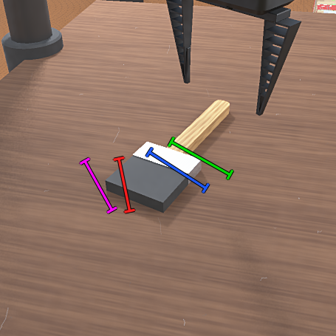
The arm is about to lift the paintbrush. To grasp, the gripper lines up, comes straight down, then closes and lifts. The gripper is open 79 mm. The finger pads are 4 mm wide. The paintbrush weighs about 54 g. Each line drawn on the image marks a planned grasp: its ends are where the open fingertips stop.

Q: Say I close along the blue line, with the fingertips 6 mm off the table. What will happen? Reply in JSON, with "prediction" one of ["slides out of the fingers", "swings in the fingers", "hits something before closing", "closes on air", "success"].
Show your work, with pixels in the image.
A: Open fingertips: (149, 152) and (205, 188)
Way in: a finger hits the paintbrush at (147, 146).
Answer: {"prediction": "hits something before closing"}
